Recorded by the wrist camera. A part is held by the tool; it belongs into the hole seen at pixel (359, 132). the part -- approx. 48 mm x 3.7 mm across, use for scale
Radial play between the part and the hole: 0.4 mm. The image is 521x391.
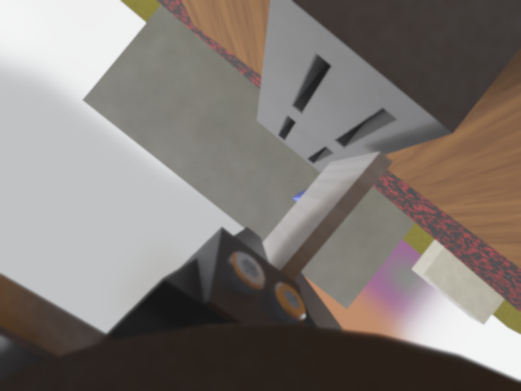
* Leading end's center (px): [354, 161]
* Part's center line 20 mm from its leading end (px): [309, 216]
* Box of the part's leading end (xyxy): [330, 150, 393, 168]
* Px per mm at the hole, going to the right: 3.2
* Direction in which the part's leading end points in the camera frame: [0.64, -0.77, -0.01]
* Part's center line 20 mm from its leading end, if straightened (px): [310, 217]
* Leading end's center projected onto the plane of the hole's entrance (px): [378, 132]
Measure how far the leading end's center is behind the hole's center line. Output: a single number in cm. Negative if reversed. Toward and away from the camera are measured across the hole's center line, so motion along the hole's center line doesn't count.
-1.0
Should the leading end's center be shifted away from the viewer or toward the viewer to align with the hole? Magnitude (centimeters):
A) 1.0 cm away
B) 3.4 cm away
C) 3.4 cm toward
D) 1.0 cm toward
A
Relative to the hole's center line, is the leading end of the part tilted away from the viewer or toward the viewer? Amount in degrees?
2° toward
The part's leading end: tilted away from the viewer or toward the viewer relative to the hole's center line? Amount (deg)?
2° toward
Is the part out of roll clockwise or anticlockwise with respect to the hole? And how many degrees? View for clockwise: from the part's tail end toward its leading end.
2° clockwise
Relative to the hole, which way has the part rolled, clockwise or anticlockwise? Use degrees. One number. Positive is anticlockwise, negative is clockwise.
-2
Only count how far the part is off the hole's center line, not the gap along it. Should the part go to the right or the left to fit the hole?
It should go to the left.
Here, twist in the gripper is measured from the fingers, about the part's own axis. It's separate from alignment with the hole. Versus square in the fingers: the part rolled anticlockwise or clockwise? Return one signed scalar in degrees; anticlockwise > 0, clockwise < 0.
+15
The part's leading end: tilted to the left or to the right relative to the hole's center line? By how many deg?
1° right
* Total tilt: 3°
